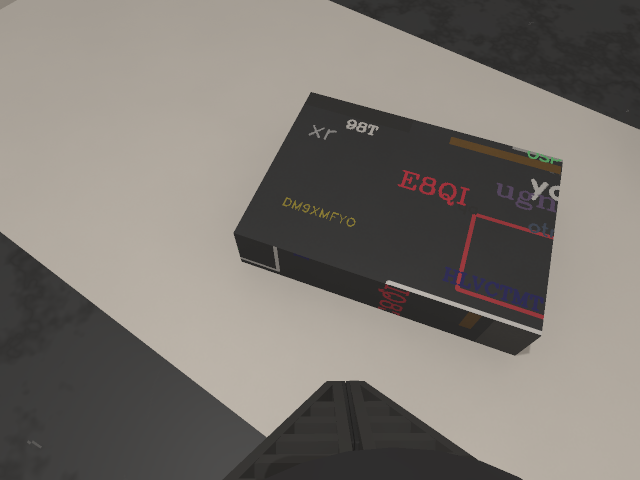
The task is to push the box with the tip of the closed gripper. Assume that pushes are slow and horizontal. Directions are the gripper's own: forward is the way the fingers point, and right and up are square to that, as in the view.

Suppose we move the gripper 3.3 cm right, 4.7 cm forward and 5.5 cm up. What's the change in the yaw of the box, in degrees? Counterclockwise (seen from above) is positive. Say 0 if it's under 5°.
21

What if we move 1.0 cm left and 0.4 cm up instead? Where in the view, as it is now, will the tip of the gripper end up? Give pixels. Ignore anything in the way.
(313, 375)
